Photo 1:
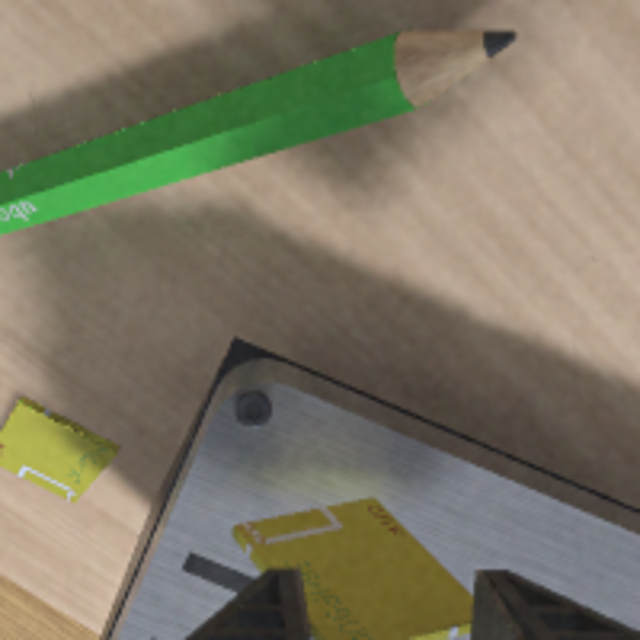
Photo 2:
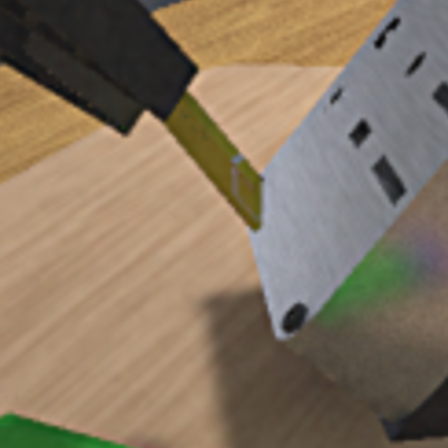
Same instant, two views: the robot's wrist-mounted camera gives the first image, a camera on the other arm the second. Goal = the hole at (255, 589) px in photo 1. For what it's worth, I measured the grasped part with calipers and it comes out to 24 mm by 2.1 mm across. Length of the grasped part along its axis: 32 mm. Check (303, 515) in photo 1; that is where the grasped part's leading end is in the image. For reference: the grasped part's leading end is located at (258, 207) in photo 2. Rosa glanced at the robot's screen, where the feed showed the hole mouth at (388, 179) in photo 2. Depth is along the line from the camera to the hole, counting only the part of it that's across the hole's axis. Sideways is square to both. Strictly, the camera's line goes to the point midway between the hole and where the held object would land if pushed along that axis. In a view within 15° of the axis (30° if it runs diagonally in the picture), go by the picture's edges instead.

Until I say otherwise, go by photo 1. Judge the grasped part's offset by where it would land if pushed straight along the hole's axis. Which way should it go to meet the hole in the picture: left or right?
Left
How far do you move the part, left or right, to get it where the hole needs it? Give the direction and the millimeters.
9 mm left
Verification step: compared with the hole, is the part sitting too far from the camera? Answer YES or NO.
NO
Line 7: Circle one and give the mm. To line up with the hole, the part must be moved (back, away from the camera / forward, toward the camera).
Back, away from the camera, 16 mm
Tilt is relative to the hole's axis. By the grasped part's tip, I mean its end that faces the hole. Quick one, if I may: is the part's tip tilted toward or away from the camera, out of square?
Toward
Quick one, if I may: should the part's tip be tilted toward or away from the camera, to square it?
Away
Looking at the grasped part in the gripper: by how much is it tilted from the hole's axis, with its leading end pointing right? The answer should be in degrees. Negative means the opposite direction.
-23
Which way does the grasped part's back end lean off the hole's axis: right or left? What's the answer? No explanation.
Right
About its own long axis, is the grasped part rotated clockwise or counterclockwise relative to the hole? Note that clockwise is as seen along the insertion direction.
Counterclockwise
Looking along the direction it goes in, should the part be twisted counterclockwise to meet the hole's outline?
No.
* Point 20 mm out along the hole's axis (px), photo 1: (256, 632)
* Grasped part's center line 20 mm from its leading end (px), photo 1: (371, 590)
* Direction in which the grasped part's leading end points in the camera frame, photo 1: [-0.40, -0.55, 0.73]
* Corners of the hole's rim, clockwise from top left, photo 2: (383, 153), (407, 190), (393, 207), (370, 168)
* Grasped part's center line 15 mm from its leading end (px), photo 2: (207, 146)
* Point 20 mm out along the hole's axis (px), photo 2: (305, 109)
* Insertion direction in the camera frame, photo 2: [0.78, 0.51, 0.36]
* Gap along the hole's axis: 16 mm
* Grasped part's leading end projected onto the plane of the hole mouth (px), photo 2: (322, 258)
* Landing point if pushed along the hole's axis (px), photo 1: (299, 490)
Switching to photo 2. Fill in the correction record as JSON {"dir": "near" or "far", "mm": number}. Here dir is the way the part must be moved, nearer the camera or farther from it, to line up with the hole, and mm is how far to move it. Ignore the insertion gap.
{"dir": "near", "mm": 2}
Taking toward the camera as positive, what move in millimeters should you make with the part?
2 mm
